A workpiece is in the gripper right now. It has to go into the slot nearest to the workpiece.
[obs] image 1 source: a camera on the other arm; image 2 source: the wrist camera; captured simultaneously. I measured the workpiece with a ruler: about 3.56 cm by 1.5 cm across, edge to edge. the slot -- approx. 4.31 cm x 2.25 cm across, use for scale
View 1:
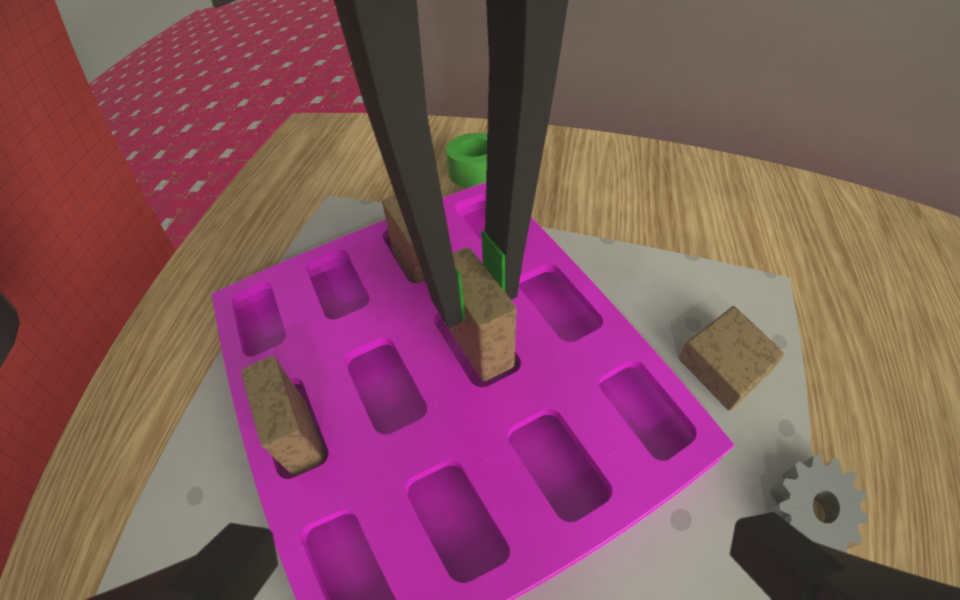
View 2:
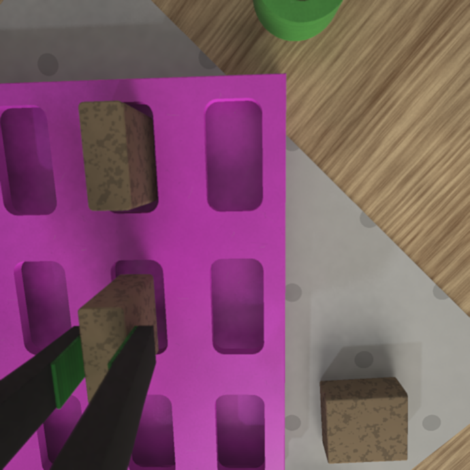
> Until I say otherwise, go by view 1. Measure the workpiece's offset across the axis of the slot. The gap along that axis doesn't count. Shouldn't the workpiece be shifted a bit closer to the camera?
No
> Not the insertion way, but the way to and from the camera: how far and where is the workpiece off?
1.8 mm too close to the camera
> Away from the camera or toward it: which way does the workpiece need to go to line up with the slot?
away
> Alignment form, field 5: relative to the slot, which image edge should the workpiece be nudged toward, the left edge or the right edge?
Left edge
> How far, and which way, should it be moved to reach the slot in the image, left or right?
0.7 mm left
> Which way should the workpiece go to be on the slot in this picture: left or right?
left
